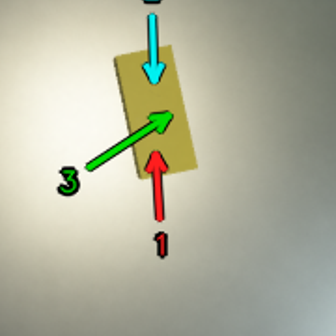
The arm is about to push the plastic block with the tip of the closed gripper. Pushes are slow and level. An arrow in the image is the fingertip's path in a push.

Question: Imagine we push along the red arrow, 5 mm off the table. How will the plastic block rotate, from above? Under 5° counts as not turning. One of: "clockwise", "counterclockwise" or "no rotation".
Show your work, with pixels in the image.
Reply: The push goes from (159, 218) to (155, 154).
In the image, it goes mostly up.
The center of mass is at (154, 112).
The push's line passes through the center of mass.
Pushing up, through the center of mass, slides it with almost no turn.
Answer: no rotation
